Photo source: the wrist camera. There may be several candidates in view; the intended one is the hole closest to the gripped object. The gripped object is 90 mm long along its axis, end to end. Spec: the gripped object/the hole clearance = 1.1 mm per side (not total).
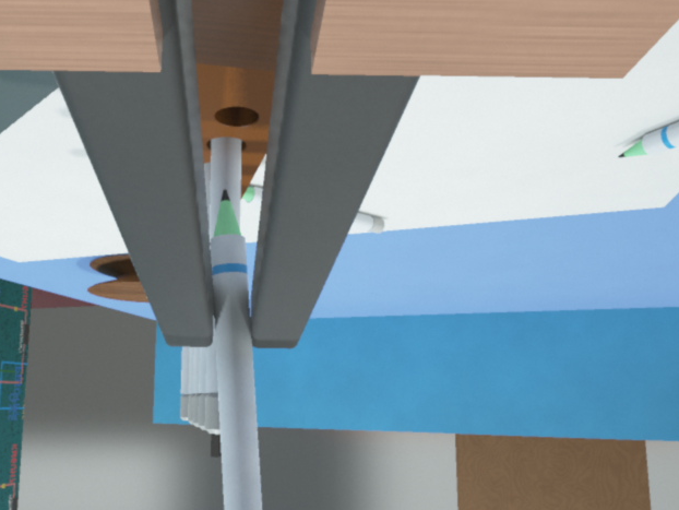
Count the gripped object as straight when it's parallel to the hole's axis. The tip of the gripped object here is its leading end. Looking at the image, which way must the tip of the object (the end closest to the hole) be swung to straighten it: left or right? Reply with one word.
right
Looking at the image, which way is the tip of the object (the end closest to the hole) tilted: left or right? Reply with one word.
left
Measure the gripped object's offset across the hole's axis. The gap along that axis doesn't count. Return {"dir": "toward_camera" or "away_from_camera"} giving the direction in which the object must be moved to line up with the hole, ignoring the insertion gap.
{"dir": "away_from_camera"}
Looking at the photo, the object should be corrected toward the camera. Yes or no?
No
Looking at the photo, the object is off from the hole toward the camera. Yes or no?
Yes
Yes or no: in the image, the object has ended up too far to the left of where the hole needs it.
Yes
